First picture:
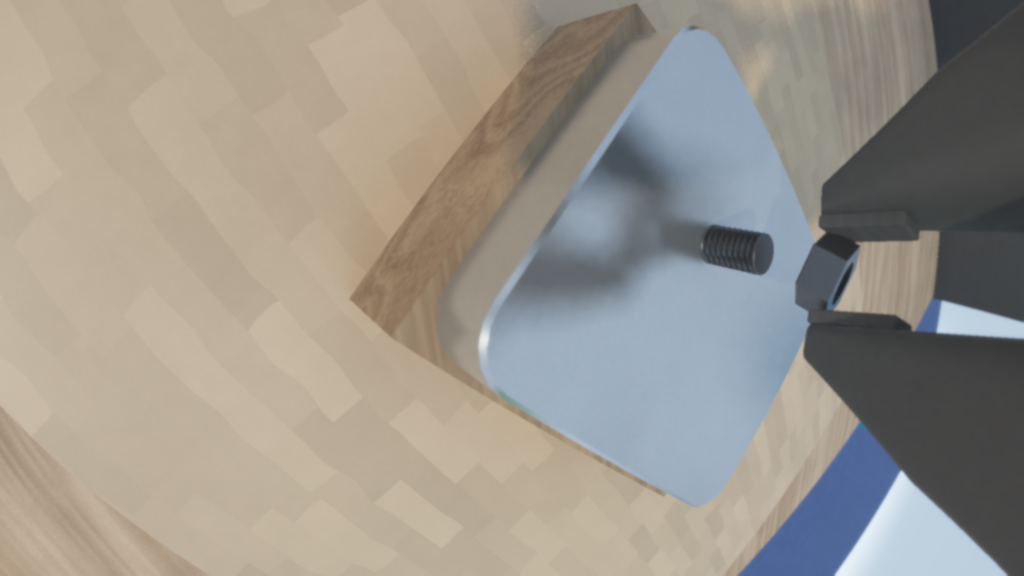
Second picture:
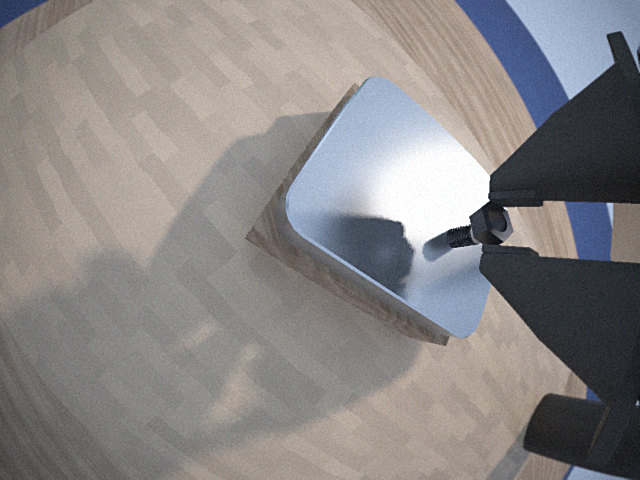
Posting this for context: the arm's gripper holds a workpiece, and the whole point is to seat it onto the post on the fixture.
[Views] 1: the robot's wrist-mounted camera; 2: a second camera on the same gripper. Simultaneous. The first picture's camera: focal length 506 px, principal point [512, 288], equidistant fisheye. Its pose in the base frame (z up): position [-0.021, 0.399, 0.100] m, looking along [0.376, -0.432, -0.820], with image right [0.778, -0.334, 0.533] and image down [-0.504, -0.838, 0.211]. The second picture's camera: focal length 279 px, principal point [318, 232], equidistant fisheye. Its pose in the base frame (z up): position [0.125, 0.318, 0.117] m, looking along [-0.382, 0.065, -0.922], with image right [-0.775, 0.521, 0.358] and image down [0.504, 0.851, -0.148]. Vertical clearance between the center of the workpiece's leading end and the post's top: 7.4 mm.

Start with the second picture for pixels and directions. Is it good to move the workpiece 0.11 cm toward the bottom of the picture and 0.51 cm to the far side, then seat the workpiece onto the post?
No. Tilt the workpiece's rear end 16° toward the bottom of the picture and 7° to the far side, pivoting on its leading end. Then make that move, and push it straight on.
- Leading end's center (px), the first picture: [811, 266]
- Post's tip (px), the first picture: [764, 254]
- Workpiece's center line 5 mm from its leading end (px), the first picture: [834, 279]
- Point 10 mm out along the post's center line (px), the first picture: [813, 265]
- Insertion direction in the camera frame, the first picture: [-0.53, -0.21, 0.82]
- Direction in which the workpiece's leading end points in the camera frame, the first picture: [-0.61, -0.46, 0.65]
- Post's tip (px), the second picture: [476, 233]
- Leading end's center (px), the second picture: [484, 228]
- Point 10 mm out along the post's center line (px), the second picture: [499, 229]
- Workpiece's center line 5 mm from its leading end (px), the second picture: [494, 222]
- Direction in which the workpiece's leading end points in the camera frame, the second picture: [-0.19, 0.40, 0.90]
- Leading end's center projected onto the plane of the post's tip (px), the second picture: [467, 232]
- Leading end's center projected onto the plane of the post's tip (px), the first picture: [776, 258]
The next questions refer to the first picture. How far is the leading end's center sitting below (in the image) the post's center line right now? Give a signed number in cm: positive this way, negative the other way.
0.03
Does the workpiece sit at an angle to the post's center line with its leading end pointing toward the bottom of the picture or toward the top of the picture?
Up
